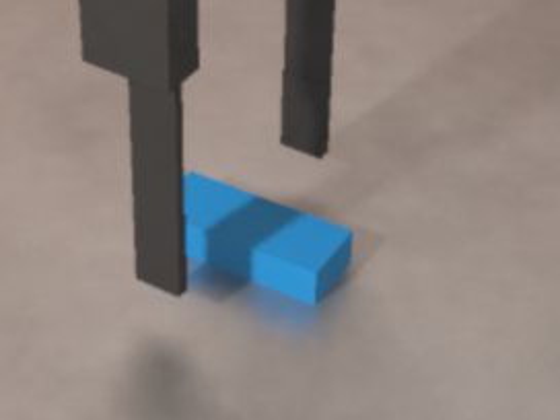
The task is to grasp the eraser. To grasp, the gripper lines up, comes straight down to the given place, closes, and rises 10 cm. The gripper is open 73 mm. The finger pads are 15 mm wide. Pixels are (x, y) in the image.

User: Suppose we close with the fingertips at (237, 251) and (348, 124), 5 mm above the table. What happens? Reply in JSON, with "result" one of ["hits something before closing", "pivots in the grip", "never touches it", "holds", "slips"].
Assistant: {"result": "hits something before closing"}
